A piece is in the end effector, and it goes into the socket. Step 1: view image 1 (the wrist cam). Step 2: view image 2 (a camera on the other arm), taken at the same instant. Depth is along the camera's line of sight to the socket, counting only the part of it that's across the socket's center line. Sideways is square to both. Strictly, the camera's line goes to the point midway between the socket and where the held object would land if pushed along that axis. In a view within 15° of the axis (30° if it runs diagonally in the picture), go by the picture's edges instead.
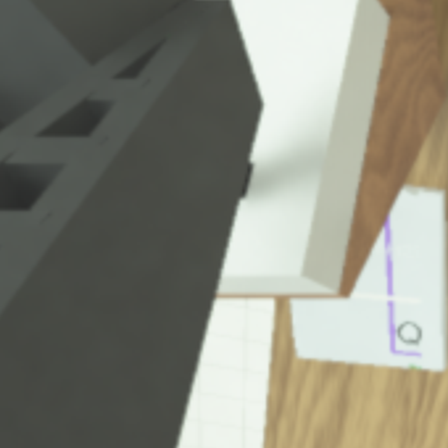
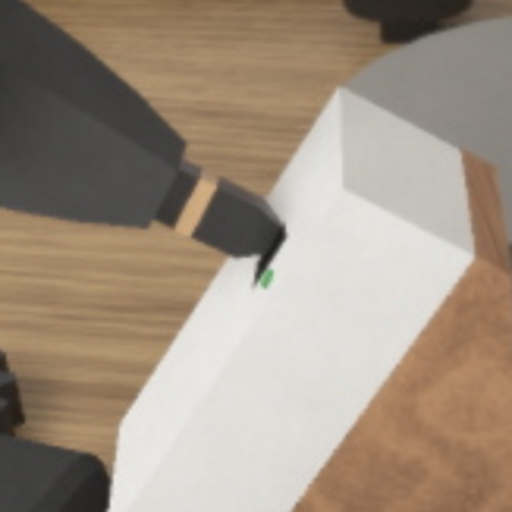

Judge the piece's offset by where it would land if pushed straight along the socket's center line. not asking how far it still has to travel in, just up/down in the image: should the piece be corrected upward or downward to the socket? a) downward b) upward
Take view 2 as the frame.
a
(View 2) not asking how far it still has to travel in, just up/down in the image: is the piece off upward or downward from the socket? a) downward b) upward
b
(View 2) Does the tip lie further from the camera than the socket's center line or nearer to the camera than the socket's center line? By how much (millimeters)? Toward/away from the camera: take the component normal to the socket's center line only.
0.1 mm nearer
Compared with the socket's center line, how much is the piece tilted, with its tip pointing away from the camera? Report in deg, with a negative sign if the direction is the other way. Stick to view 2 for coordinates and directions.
-7.2
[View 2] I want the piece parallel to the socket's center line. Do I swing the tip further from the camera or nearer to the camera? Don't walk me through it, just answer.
Further
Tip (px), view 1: (236, 189)
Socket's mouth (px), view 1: (235, 180)
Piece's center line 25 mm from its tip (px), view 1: (169, 121)
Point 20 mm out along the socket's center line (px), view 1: (164, 137)
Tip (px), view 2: (274, 236)
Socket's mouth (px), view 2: (270, 253)
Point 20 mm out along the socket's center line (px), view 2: (89, 163)
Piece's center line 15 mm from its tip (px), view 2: (137, 171)
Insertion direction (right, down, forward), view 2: [0.85, 0.41, 0.34]
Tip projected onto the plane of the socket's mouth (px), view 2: (277, 238)
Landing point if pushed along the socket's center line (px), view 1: (237, 190)
